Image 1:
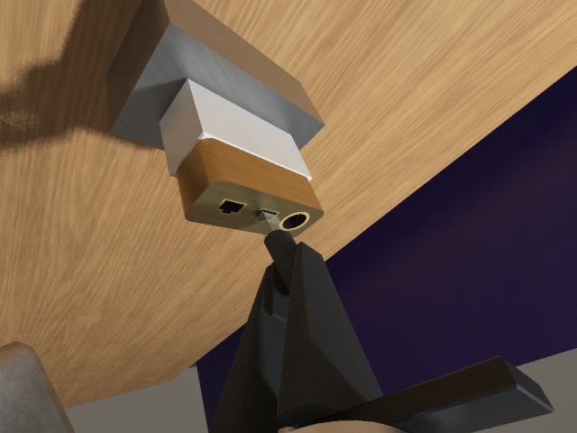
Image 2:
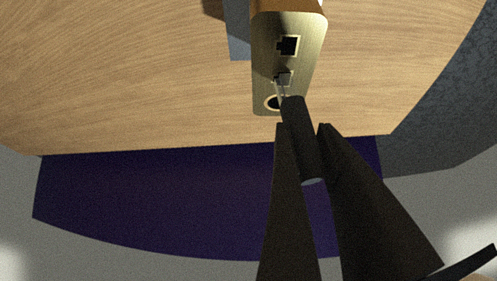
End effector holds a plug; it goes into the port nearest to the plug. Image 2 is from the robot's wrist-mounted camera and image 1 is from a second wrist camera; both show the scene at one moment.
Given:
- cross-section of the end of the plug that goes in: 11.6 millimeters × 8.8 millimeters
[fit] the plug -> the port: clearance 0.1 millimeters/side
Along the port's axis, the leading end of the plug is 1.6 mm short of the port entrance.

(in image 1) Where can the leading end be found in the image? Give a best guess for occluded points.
[265, 216]
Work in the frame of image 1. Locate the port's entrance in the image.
[266, 214]
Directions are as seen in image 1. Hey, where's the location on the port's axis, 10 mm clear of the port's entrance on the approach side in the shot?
[271, 229]
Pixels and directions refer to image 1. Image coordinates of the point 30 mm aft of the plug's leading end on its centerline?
[289, 259]
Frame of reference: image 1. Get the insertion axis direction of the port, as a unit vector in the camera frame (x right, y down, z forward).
[-0.33, -0.80, 0.49]
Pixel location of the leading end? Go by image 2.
[284, 80]
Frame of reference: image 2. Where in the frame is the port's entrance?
[283, 78]
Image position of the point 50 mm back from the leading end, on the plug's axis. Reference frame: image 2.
[309, 171]
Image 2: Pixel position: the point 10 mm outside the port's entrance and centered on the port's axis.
[285, 94]
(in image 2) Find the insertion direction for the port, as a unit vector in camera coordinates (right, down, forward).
[0.00, -0.92, 0.39]
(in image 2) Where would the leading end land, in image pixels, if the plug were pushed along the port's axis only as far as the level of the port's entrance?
[283, 77]
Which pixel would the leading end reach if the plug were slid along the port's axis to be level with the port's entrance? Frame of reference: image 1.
[264, 214]
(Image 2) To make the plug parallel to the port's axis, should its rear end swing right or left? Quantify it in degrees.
left, 9°
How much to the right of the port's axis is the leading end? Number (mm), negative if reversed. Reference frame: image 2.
0
